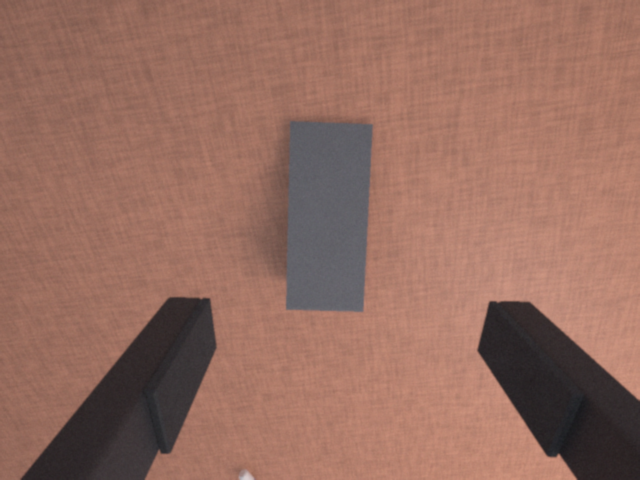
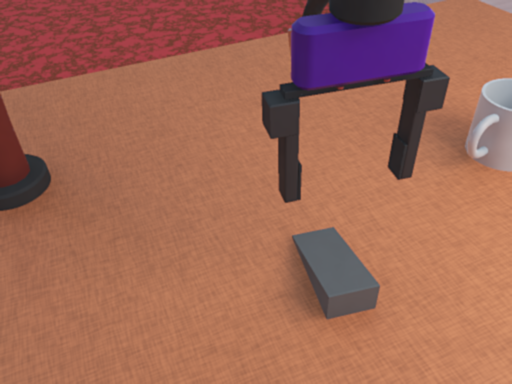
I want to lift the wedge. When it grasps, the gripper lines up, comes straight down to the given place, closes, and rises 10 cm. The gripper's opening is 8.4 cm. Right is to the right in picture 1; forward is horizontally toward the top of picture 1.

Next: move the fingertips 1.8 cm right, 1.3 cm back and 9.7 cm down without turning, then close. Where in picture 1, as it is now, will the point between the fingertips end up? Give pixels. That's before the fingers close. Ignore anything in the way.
(364, 243)

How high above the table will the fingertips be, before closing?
1.4 cm

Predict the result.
A finger hits the wedge on the way in.

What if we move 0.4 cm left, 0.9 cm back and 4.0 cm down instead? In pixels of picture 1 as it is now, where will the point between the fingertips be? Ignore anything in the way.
(330, 284)

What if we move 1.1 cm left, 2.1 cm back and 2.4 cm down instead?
(315, 330)
